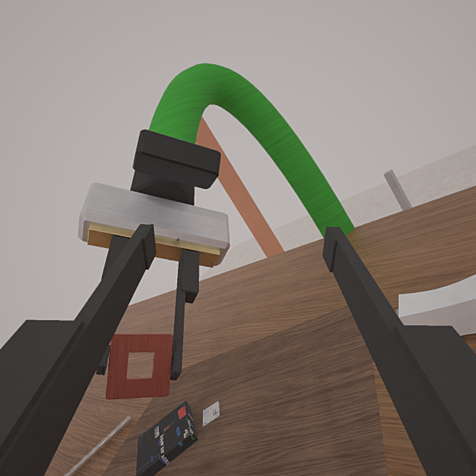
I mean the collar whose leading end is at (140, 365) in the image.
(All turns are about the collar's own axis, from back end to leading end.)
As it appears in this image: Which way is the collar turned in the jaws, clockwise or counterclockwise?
Counterclockwise
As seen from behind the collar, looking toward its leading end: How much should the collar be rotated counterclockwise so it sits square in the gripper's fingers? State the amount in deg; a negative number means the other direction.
6
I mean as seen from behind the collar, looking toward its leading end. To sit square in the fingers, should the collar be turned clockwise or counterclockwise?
Counterclockwise
